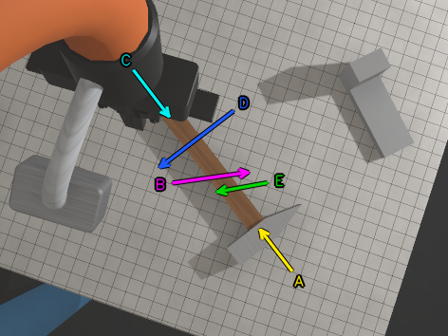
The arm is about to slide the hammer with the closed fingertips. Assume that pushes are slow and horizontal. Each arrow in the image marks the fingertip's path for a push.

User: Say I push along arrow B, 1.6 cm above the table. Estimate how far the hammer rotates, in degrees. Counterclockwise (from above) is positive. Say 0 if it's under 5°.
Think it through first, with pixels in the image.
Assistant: The push goes from (173, 182) to (247, 172).
In the image, it goes mostly right.
The center of mass is at (253, 225).
The push's line passes above the center of mass.
Pushing right, above the center of mass, turns it clockwise.
Answer: -35
